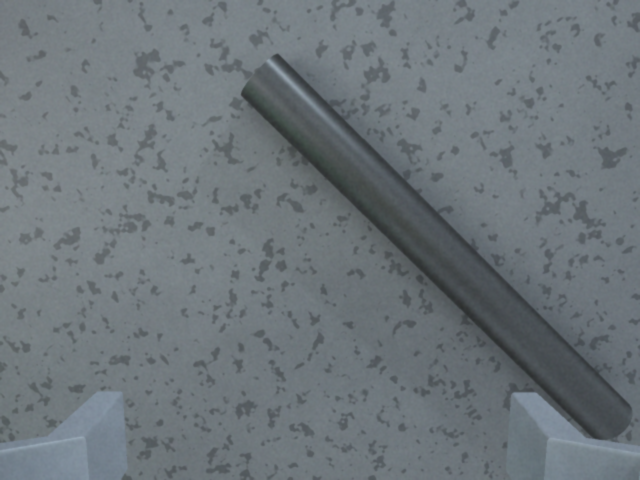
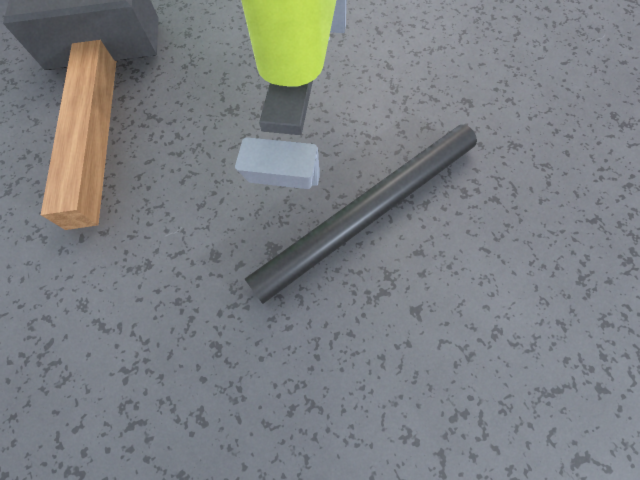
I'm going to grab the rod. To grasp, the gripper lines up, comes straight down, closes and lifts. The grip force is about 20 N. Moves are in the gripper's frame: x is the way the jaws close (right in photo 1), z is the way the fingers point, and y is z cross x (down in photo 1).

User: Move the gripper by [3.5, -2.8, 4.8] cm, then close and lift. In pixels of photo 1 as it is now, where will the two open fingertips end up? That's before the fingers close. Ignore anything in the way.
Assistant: [267, 287] and [561, 288]

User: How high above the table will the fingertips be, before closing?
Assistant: 0.7 cm

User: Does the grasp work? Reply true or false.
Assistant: true
